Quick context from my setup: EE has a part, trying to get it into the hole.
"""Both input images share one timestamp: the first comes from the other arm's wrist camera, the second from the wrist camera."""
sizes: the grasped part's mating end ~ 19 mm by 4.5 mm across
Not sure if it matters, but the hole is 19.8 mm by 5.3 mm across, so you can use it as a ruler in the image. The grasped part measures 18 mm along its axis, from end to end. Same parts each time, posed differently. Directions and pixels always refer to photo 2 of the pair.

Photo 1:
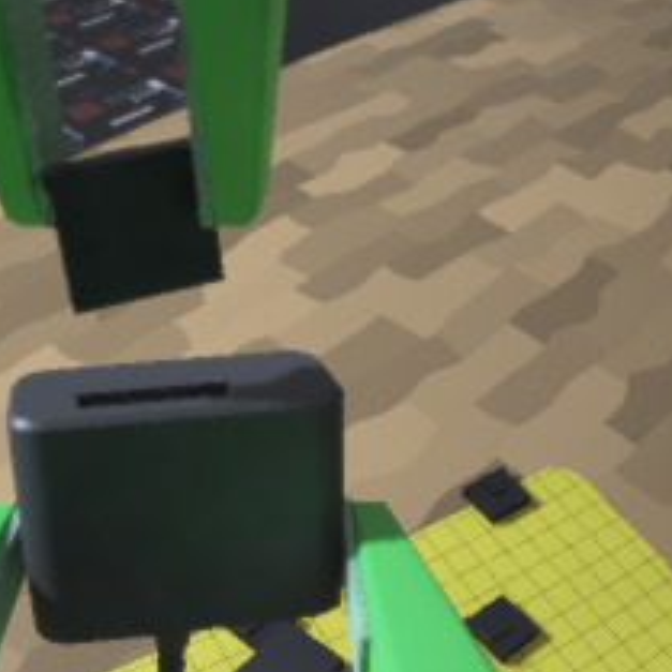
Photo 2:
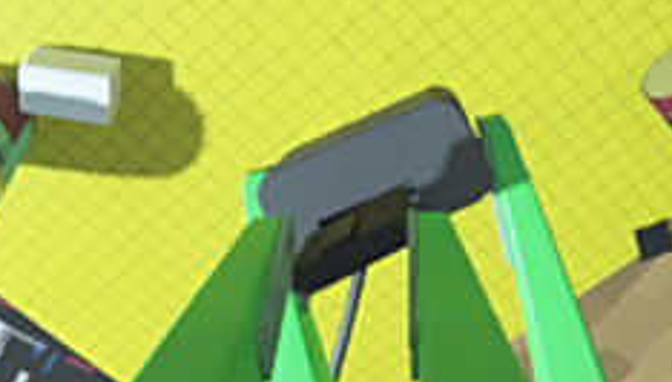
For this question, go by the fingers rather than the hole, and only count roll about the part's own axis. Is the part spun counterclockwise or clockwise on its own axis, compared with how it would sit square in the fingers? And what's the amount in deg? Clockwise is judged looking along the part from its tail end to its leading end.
29 deg counterclockwise
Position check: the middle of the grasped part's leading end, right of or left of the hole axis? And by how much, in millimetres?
0.8 mm left
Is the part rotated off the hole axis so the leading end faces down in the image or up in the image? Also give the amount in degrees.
8 deg up
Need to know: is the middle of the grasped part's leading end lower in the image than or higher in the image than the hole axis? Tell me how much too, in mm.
1.7 mm higher
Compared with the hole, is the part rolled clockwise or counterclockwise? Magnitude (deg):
6 deg counterclockwise

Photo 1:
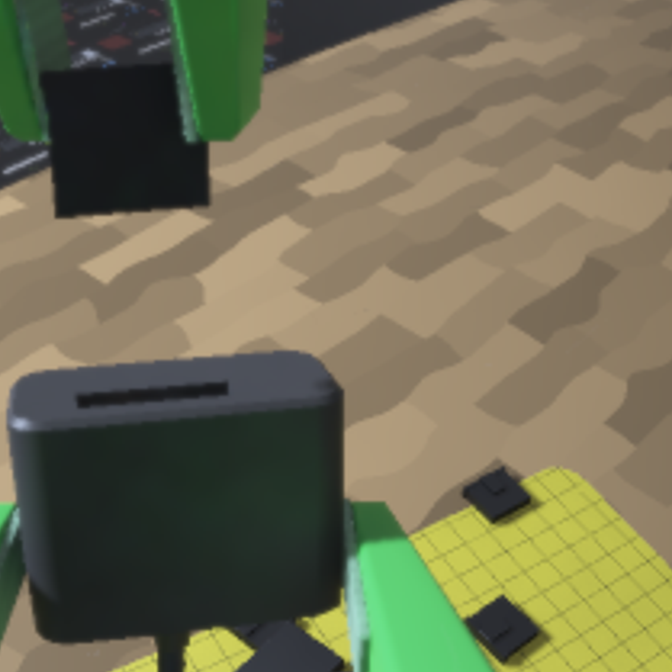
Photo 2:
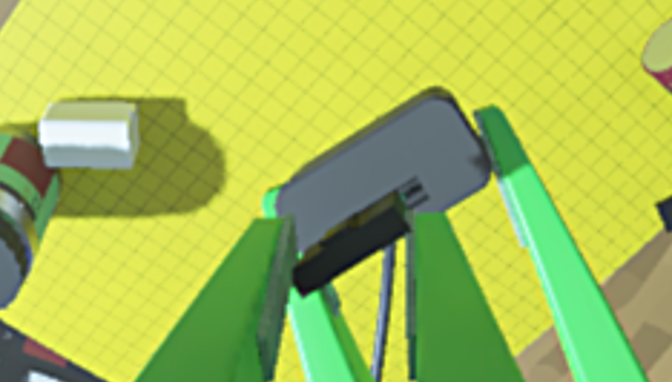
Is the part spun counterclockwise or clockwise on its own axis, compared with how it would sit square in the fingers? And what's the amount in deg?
32 deg counterclockwise
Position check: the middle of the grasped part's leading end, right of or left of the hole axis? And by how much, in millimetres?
2.7 mm left
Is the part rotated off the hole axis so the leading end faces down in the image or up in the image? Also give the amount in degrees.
1 deg down
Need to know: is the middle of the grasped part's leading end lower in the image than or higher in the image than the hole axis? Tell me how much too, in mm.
1.9 mm higher
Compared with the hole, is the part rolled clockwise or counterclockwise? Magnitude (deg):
1 deg counterclockwise

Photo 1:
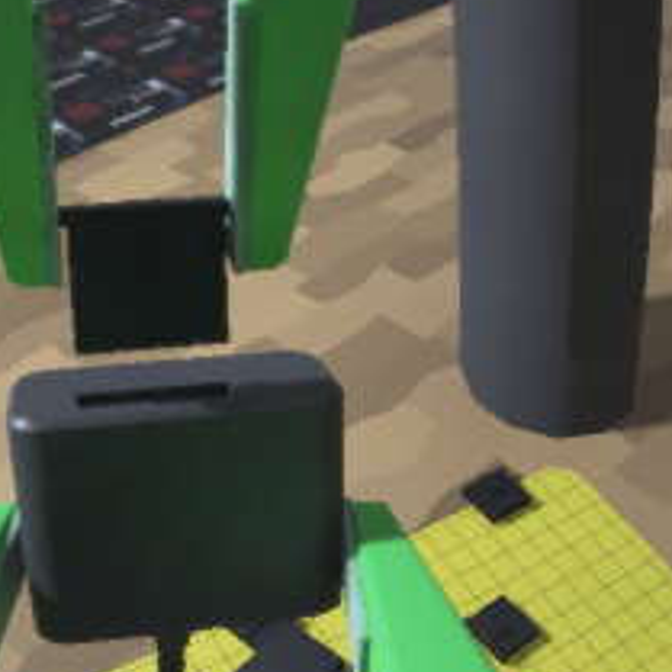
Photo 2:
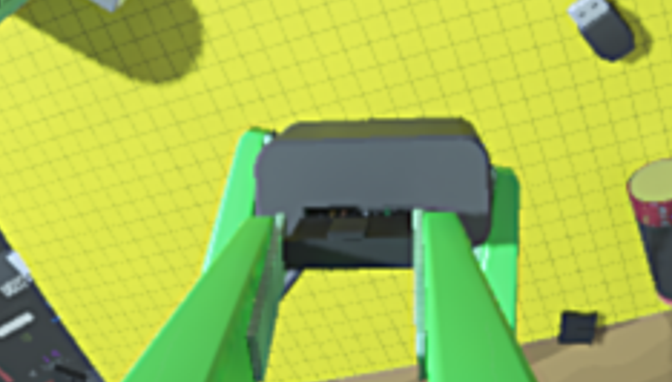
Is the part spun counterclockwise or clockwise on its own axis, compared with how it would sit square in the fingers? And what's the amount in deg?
0 deg
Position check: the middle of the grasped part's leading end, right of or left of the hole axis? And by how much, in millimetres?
0.0 mm
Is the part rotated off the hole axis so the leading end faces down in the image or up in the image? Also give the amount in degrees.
0 deg
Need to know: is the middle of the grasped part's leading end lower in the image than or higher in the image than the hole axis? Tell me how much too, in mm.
0.0 mm
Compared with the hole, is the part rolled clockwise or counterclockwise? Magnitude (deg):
0 deg

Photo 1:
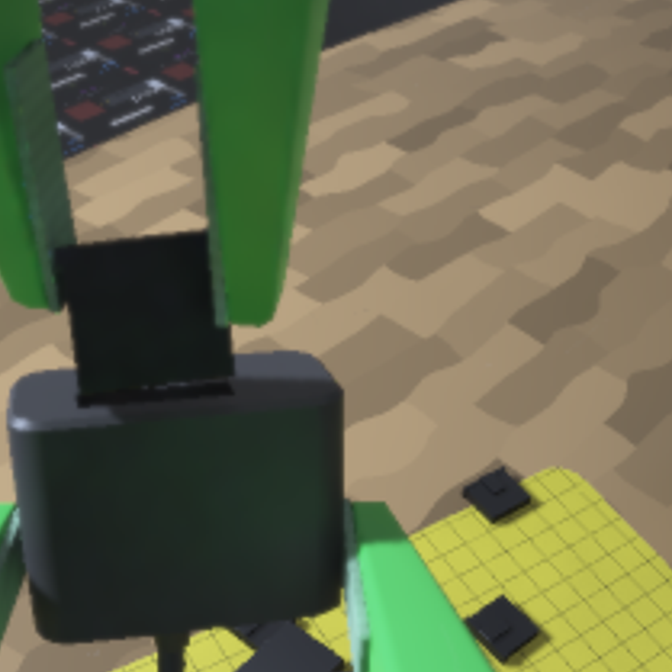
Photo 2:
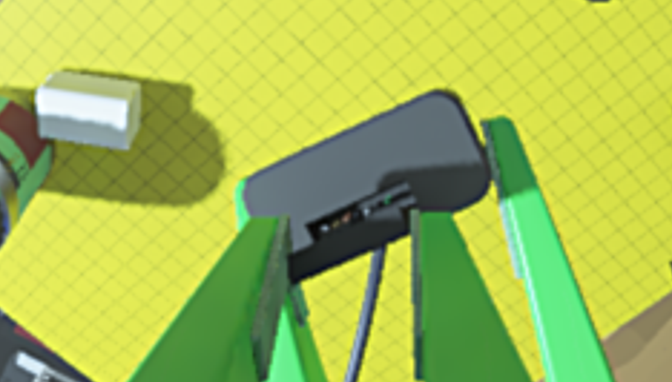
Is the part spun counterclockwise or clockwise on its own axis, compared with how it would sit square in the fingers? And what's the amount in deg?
22 deg counterclockwise
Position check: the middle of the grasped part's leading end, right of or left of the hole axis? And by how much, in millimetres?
1.6 mm right
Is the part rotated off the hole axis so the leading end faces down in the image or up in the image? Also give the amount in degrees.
6 deg down
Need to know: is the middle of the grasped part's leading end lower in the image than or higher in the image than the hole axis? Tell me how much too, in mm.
3.3 mm lower
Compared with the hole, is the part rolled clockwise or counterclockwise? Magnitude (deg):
0 deg
